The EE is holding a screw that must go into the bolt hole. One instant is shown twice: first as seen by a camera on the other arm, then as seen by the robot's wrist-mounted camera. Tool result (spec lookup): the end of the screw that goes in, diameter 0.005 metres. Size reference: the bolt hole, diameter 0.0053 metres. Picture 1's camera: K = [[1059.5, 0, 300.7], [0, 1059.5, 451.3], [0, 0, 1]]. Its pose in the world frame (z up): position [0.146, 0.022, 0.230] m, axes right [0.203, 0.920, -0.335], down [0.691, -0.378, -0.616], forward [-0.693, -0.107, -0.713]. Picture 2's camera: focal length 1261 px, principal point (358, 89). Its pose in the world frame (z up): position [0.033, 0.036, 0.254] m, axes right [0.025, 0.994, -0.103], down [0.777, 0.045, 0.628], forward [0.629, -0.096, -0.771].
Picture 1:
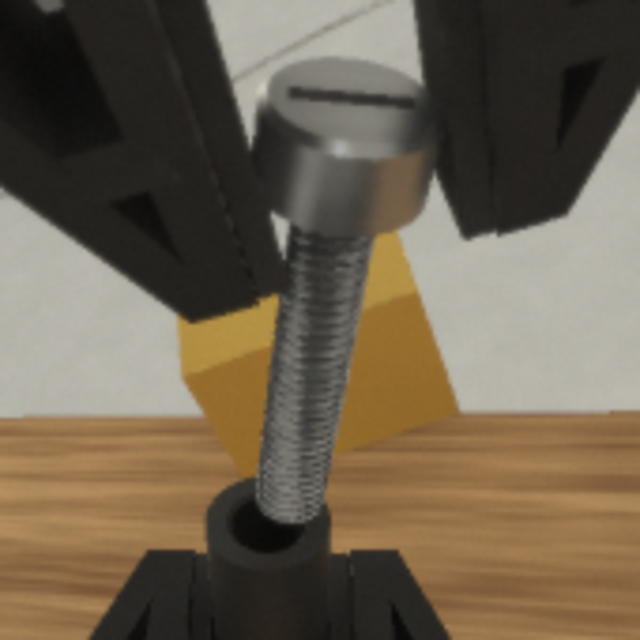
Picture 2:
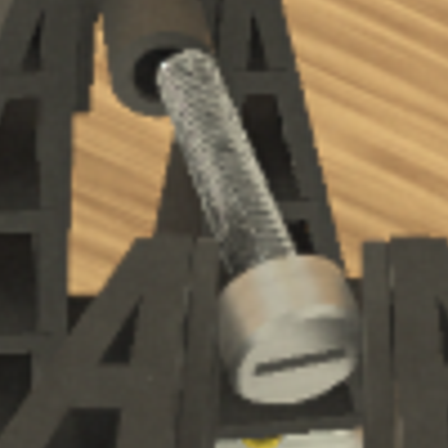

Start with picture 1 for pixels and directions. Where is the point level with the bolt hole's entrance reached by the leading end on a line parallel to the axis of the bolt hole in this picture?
(289, 509)

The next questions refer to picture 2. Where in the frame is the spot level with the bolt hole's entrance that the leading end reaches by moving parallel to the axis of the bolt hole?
(183, 65)

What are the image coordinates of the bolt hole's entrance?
(164, 75)

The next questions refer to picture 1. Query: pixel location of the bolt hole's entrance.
(267, 520)

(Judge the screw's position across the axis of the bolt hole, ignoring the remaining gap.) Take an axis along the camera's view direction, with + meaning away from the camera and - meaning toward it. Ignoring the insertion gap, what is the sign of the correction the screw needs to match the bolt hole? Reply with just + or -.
-

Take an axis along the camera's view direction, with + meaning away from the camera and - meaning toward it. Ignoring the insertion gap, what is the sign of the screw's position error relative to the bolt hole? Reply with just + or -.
+

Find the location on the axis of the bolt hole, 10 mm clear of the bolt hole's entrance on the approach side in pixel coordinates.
(264, 416)

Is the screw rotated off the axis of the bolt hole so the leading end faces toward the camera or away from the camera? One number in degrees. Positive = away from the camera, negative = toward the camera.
2

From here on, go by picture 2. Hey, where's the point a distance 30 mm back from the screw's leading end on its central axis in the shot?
(300, 356)

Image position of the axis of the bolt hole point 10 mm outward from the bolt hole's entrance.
(180, 153)

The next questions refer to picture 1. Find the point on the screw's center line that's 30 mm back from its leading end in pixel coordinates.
(351, 106)

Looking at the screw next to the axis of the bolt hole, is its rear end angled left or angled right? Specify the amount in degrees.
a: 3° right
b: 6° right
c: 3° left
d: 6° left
b

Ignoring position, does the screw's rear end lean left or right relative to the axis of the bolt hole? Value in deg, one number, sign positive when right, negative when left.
6

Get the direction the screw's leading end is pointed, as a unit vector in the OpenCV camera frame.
[-0.11, 0.68, 0.72]

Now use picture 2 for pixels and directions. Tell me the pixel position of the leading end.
(185, 73)

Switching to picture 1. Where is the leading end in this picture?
(289, 498)

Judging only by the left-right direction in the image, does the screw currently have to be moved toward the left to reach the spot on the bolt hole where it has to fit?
Yes

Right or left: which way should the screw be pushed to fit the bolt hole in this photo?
It should be pushed to the left.

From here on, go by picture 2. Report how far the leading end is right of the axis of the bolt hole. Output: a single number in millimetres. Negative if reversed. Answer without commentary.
1.7

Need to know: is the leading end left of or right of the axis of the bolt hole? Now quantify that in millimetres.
right, 1.7 mm
